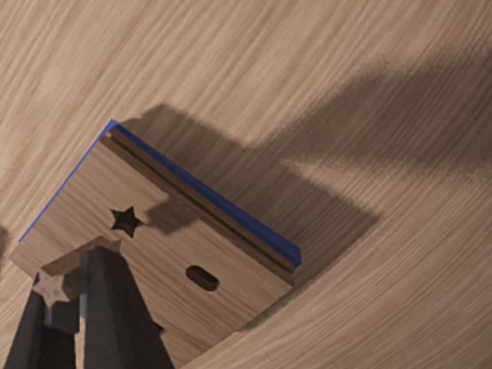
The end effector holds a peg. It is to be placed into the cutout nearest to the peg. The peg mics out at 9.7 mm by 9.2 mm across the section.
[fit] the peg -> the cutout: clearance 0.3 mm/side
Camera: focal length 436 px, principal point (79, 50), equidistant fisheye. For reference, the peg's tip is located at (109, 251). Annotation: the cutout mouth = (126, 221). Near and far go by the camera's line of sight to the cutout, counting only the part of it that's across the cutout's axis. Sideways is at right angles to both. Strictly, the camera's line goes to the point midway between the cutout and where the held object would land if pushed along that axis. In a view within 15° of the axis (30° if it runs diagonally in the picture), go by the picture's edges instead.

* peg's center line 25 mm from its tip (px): (60, 282)
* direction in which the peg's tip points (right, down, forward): [0.48, 0.12, 0.87]
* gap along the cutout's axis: 9.1 mm
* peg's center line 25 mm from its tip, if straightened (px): (71, 309)
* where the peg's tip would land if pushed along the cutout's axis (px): (120, 234)
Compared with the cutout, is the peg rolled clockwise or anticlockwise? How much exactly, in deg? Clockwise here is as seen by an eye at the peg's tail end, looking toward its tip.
clockwise, 18 degrees
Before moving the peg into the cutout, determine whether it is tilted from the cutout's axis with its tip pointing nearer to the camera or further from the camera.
further
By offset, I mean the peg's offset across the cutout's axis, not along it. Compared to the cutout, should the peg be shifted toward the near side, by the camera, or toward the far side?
Toward the near side, 4.8 mm.
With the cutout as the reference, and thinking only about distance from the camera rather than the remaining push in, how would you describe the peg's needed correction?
Closer to the camera
